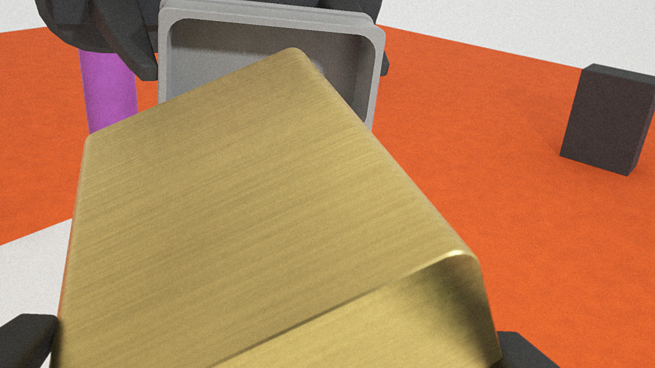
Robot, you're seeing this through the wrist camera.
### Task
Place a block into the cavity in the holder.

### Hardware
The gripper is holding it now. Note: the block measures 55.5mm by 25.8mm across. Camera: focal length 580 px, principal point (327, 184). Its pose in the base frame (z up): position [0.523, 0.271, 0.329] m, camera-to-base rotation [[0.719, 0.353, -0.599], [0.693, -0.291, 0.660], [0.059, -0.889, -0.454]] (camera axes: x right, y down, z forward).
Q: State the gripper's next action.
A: Swing the block's back end 7 deg left and 6 deg up in the image, pivoting on its leading end. Twist it 27 deg clockwise, as seen from its back end. Move the block 17 mm right and 6 mm up in the image. Then guide it straight in.

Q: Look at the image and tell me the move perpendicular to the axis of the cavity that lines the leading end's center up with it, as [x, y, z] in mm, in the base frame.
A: [9.6, 13.6, 6.4]

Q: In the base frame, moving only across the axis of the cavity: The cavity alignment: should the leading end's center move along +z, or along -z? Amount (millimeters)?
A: +z, 6 mm

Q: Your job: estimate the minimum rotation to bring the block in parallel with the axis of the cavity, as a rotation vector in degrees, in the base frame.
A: [-3, -5, -7]

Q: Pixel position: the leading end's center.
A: (214, 135)

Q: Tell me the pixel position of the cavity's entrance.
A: (272, 79)

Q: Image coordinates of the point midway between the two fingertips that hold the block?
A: (276, 335)

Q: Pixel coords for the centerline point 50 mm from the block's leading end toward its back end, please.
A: (249, 256)

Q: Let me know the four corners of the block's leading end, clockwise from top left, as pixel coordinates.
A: (77, 139), (300, 41), (334, 132), (133, 222)

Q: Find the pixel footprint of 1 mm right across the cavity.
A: 3.4

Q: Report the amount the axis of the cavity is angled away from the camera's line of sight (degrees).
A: 14 deg

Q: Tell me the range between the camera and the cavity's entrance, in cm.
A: 17.3 cm

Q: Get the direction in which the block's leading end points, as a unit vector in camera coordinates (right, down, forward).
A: [-0.28, -0.48, 0.83]

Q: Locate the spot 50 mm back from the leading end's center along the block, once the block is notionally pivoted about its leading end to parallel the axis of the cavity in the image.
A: (211, 234)

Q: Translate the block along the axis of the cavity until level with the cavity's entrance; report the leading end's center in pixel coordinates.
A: (215, 100)

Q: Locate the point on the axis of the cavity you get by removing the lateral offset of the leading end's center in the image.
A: (283, 109)
